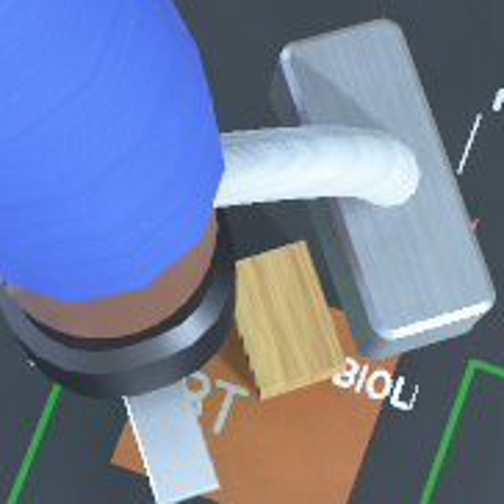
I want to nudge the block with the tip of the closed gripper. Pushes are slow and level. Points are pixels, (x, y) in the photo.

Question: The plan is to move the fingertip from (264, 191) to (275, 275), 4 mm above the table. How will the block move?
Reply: It slides along with almost no turn.
